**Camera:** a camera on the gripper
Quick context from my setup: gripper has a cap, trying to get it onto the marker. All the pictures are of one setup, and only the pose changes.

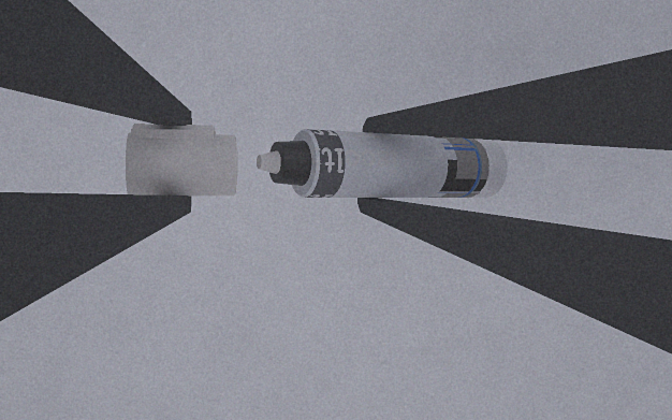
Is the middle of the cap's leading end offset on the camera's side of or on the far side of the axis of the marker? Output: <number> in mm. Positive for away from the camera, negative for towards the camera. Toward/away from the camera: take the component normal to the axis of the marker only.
-2.4

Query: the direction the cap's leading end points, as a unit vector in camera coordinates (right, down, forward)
[0.99, 0.01, 0.17]

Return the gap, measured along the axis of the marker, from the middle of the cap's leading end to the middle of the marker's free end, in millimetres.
8.2 mm

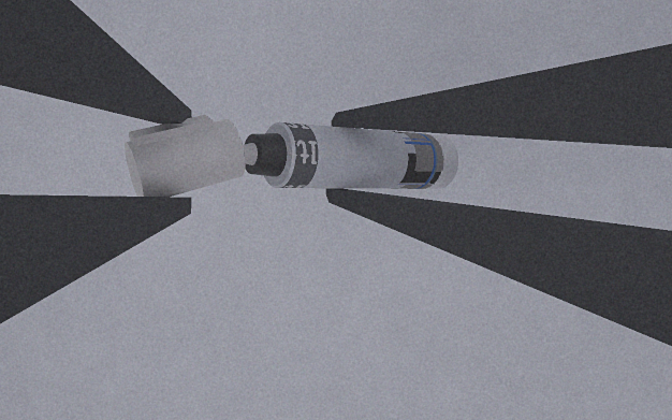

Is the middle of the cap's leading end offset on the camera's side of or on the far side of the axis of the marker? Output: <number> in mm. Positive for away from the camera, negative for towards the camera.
-5.4

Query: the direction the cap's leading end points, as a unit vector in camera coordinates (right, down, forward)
[0.89, -0.26, 0.38]

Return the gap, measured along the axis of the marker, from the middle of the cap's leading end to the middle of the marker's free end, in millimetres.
3.5 mm

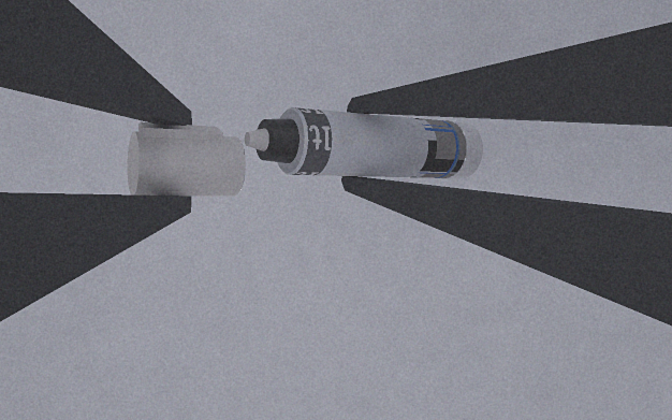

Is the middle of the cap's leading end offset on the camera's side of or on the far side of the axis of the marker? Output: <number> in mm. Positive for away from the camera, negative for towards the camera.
-1.4

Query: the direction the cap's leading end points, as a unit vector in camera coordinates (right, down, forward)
[0.90, 0.02, 0.43]

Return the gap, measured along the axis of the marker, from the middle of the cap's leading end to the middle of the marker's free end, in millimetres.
4.2 mm
